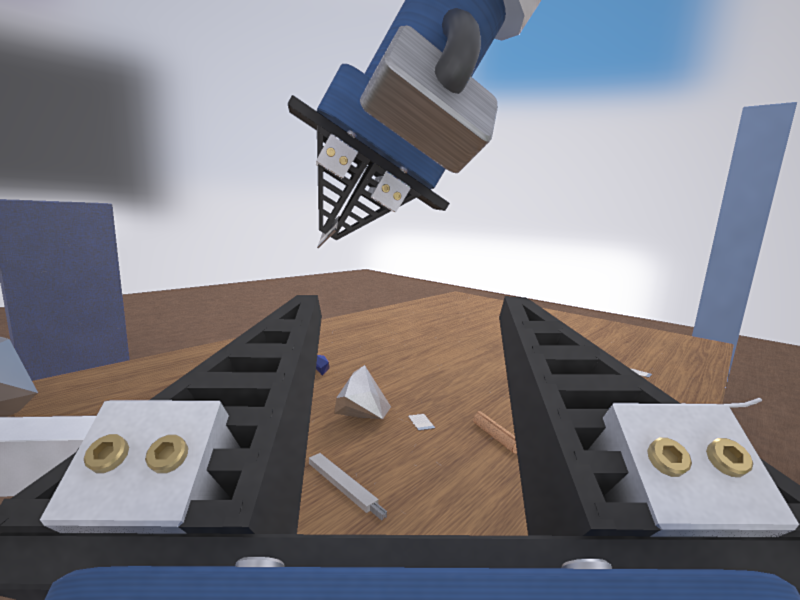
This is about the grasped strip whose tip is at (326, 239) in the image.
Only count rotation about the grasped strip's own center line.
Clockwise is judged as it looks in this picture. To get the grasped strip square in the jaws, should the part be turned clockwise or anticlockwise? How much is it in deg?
Anticlockwise, 12°

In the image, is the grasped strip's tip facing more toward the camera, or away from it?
Toward

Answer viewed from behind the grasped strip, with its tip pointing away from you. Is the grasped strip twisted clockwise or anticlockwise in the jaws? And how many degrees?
Anticlockwise, 12°
